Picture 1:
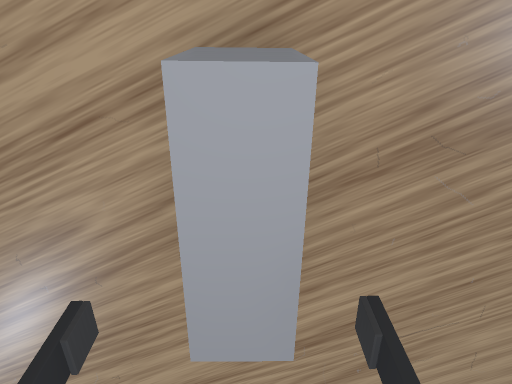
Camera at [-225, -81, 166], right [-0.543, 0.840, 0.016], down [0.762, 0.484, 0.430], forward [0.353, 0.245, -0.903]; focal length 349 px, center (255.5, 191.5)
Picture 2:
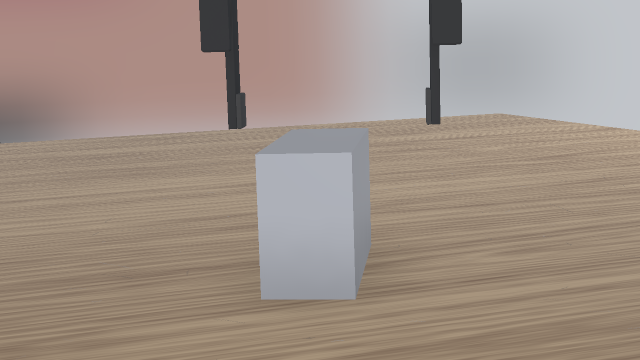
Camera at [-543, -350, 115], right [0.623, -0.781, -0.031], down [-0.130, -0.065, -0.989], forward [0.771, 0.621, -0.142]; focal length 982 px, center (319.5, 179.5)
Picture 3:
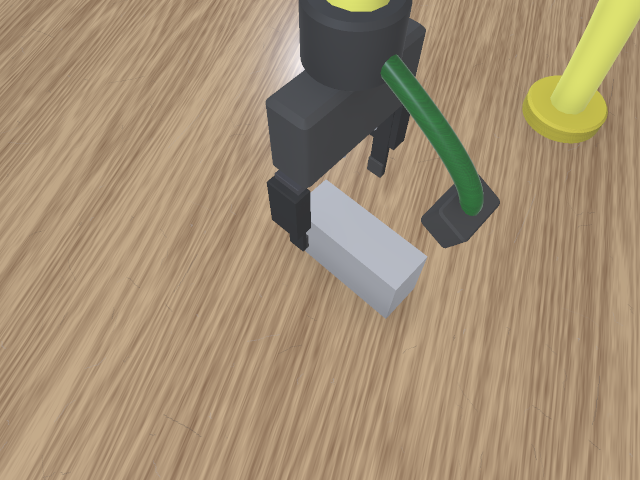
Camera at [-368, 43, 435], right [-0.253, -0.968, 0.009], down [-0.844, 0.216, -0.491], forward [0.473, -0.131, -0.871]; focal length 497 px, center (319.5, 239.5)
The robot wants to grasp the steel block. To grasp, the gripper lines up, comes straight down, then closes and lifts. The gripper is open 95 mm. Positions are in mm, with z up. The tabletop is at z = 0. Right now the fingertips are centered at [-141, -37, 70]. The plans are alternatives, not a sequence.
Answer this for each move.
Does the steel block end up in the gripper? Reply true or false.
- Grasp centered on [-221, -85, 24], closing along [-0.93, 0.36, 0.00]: false
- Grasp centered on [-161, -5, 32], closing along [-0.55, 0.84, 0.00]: false
